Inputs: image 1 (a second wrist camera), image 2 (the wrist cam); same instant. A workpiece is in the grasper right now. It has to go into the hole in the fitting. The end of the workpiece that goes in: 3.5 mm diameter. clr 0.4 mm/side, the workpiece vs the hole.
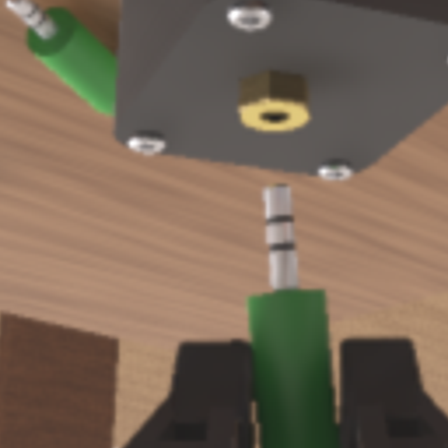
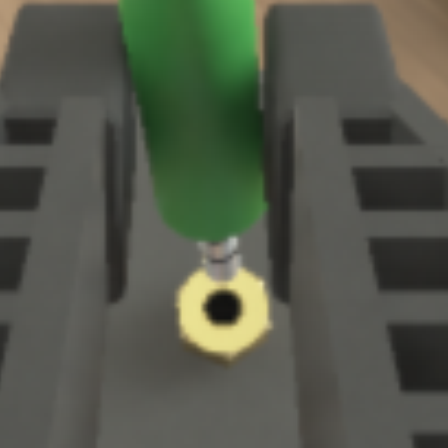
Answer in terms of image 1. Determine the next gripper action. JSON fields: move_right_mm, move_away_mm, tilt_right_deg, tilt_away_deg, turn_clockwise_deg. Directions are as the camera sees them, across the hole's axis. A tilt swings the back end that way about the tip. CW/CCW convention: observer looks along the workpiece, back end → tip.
{"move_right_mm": -0.3, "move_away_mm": -1.2, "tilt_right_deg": -5, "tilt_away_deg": -13, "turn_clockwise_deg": 0}
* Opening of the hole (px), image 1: (274, 116)
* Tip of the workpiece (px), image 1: (276, 185)
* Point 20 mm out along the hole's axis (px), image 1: (275, 260)
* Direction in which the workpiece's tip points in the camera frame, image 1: [-0.10, -0.95, 0.28]
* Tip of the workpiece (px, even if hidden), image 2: (222, 270)
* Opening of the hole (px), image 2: (223, 308)
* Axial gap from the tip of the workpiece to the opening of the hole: 9.4 mm
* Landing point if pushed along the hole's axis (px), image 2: (220, 296)
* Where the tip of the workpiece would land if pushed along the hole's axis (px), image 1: (276, 120)
